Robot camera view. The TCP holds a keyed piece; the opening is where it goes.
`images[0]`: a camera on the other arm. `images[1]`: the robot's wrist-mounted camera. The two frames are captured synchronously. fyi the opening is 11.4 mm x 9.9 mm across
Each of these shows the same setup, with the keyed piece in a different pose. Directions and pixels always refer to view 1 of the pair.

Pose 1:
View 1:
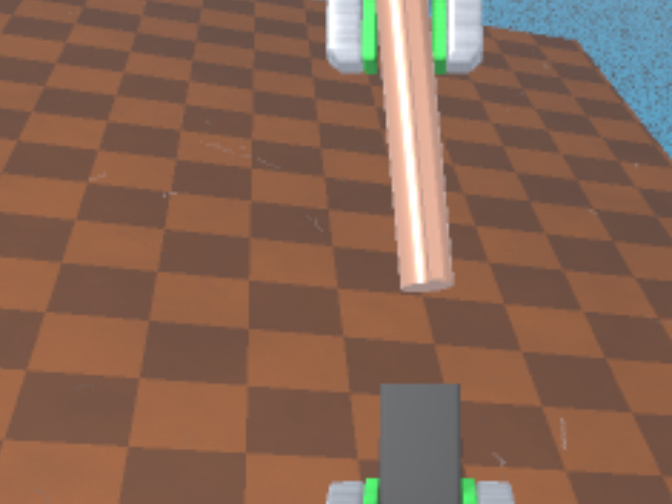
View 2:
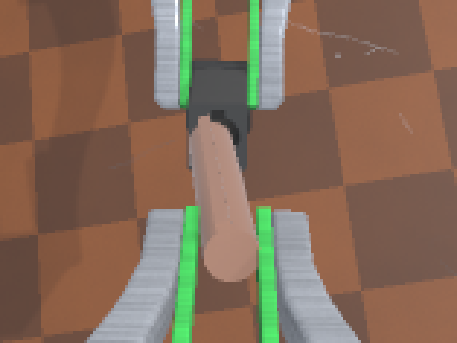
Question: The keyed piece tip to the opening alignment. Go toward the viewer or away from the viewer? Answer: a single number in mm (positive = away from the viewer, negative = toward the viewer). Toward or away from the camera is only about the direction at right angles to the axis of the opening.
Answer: 6.1

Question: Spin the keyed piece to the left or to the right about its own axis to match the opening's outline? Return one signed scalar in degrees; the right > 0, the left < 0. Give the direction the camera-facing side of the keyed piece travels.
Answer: -16

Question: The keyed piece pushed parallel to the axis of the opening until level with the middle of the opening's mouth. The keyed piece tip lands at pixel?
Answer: [427, 385]

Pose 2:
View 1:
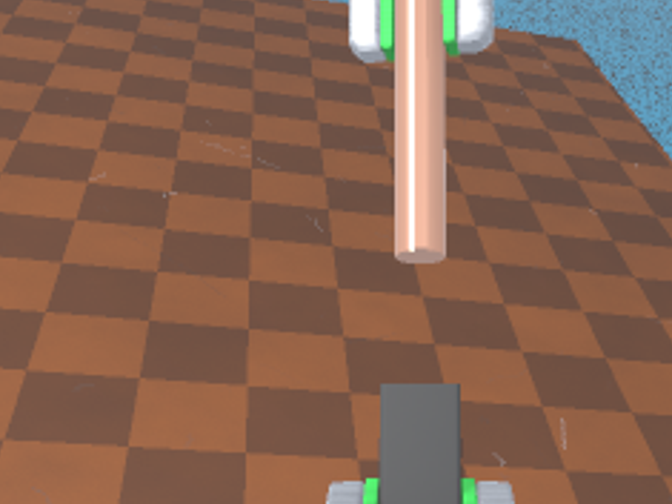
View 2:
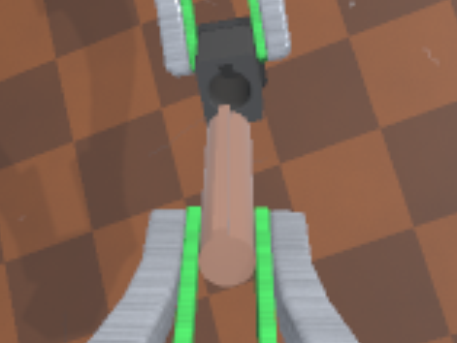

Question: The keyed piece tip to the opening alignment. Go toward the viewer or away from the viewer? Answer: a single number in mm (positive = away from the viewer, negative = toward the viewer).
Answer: -0.1

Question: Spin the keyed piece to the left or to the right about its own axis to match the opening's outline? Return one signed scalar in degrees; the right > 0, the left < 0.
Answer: 0

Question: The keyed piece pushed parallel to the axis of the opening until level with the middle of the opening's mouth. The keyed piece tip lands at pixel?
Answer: [420, 390]

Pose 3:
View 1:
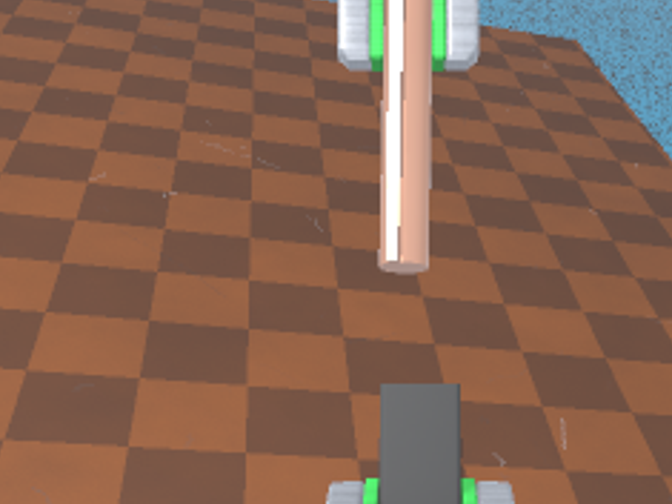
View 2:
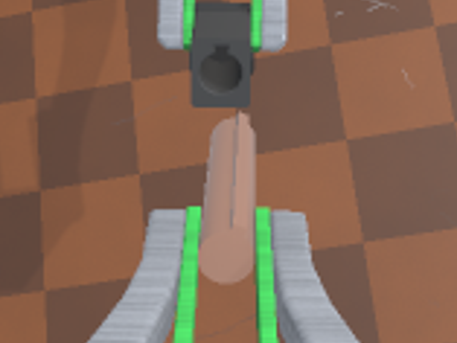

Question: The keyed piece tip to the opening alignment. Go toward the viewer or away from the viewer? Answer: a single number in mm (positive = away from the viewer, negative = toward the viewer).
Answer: -6.3

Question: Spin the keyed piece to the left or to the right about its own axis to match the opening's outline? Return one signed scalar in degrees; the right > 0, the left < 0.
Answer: 21

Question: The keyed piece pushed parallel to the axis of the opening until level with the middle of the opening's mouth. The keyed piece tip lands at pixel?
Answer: [403, 394]
